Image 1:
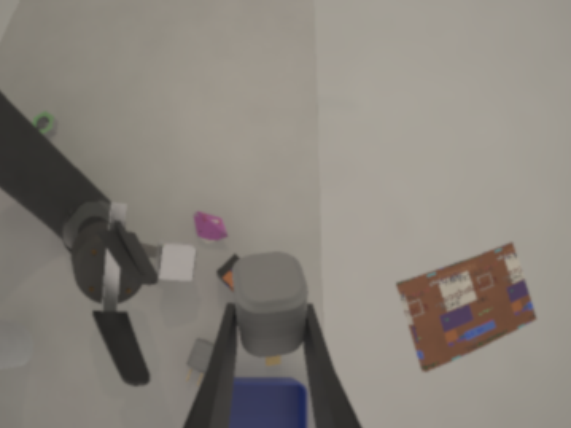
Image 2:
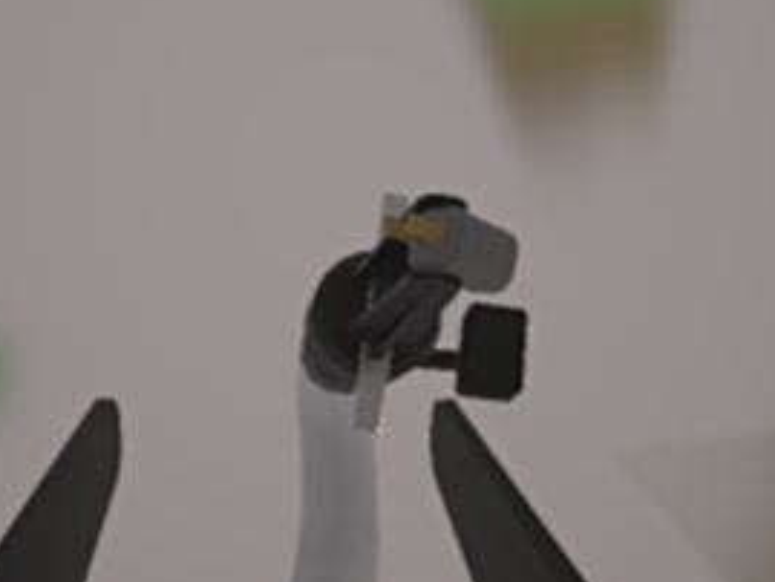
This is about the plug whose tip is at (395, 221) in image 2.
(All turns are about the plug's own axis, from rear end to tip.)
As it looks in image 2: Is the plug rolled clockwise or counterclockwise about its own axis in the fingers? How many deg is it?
clockwise, 10°
